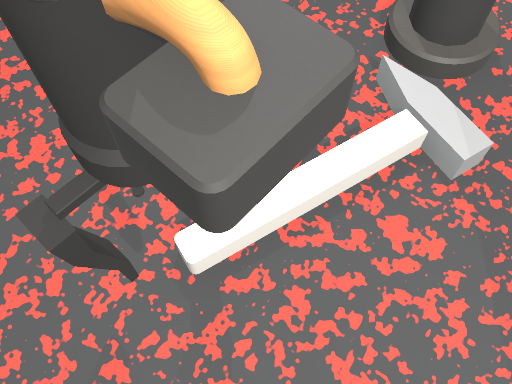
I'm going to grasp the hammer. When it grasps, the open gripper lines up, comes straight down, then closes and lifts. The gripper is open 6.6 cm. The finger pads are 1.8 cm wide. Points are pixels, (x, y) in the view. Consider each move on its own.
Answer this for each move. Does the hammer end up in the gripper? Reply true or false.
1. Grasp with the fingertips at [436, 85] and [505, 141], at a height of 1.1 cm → false
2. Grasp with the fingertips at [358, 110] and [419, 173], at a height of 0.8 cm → true
